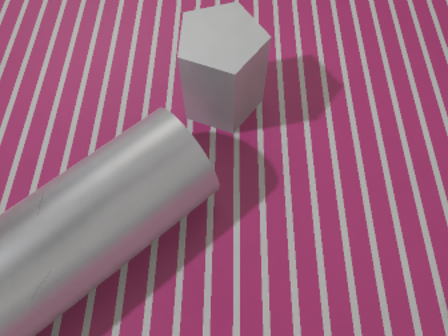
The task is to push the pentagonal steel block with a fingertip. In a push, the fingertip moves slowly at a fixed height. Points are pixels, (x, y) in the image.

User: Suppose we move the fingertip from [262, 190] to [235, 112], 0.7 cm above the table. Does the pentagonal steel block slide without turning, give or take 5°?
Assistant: Yes.
